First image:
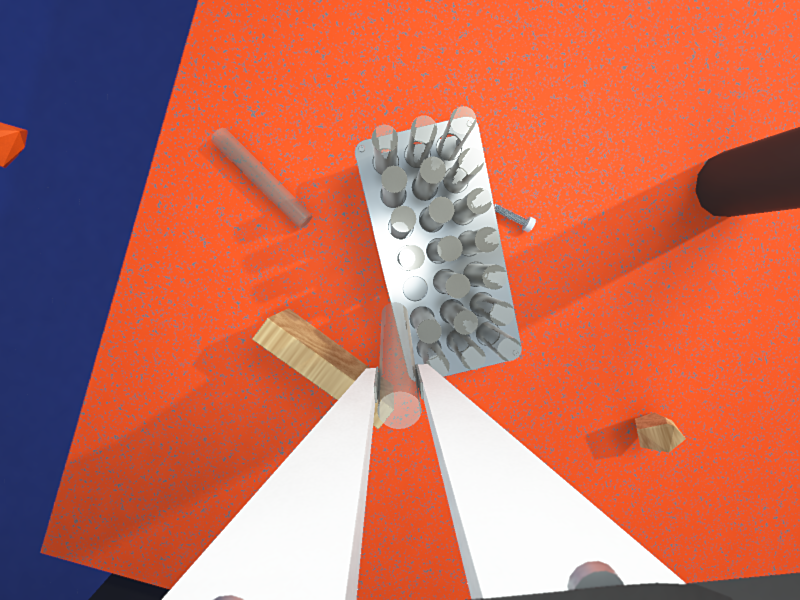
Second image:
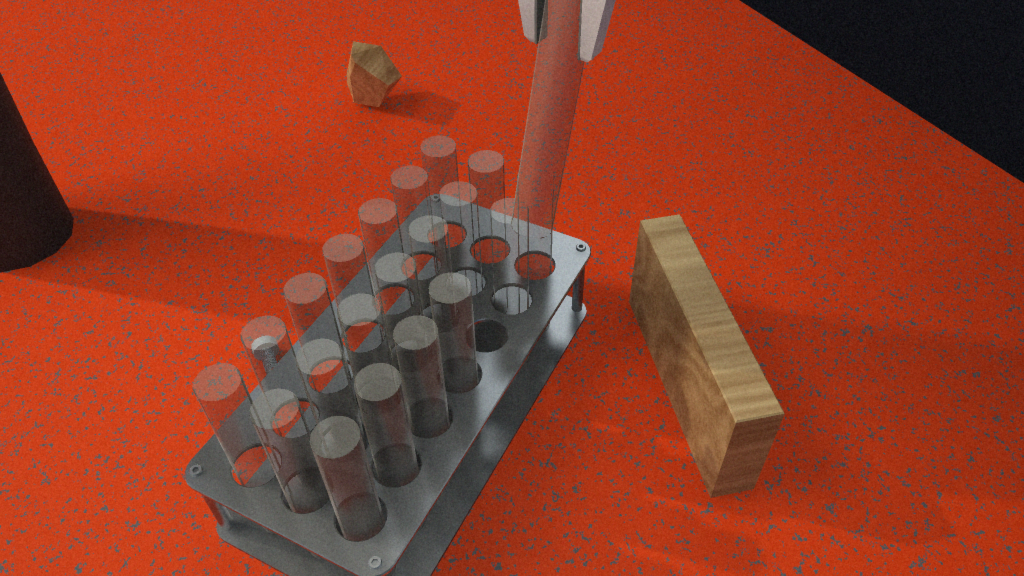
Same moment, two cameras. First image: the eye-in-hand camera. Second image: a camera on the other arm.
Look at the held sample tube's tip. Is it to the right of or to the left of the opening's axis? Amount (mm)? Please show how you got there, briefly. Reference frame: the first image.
Tip at [394, 313], opening at [415, 288]
Gap along the axis ≈ 60.0 mm
Pushed straight in, it lands at [393, 302]
Its miss has a component of 21.6 px left
Scale that way ≈ 1.41 px/mm
Offset = 21.6 / 1.41 = 15.3 mm
Answer: left, 15.3 mm
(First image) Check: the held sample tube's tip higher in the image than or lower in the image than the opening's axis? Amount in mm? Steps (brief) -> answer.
Tip at [394, 313], opening at [415, 288]
Gap along the axis ≈ 60.0 mm
Pushed straight in, it lands at [393, 302]
Its miss has a component of 13.2 px toward the bottom of the picture
Scale that way ≈ 1.41 px/mm
Offset = 13.2 / 1.41 = 9.4 mm
Answer: lower, 9.4 mm
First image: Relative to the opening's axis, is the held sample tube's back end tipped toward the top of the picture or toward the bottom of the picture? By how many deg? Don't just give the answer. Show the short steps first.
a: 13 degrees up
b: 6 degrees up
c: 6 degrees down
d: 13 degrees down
Tip at [394, 313]
50 mm back along its center line: [396, 356]
If it were straight, that would be at [396, 330]
The difference has a component of 26.2 px toward the bottom of the picture
At about 2.33 px/mm, that's 26.2 / 2.33 = 11.2 mm
Its back end leans asin(11.2 / 50) = 13° that way, so its tip points toward the top of the picture
Answer: d
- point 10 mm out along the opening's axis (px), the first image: [416, 289]
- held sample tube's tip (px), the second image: [531, 228]
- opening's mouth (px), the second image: [486, 334]
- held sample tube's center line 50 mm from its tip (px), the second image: [554, 91]
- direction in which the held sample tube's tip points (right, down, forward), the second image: [-0.14, 0.79, 0.60]
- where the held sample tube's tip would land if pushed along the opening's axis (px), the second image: [530, 339]
